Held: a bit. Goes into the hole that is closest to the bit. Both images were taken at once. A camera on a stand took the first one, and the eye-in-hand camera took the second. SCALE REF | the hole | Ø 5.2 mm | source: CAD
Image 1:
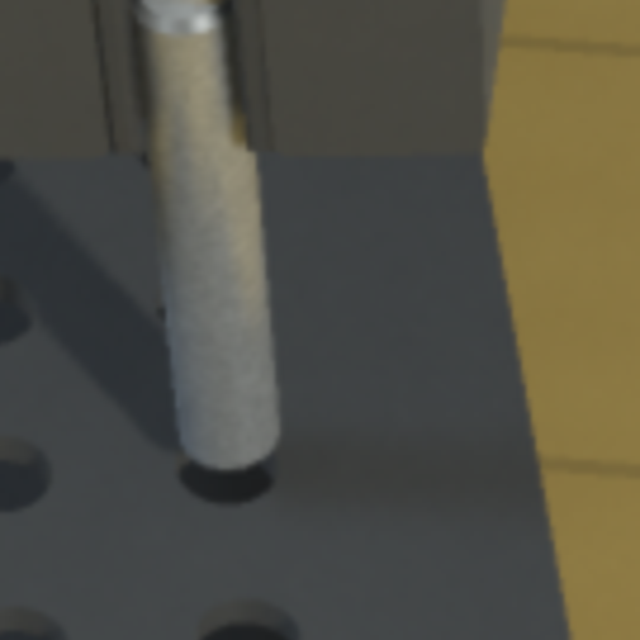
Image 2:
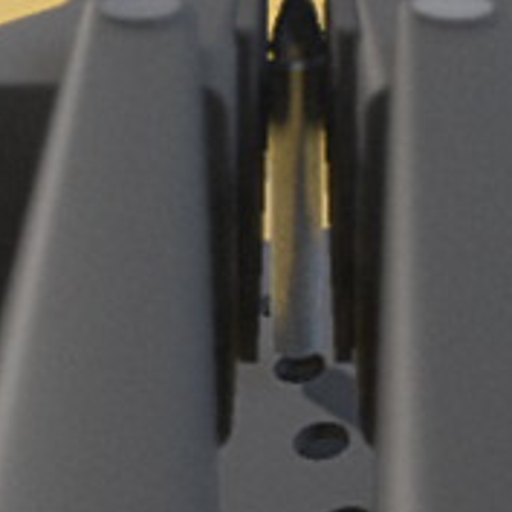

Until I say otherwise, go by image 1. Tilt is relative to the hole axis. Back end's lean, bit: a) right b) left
b
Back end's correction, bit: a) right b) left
a
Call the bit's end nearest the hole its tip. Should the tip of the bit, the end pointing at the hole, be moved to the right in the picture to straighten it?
No
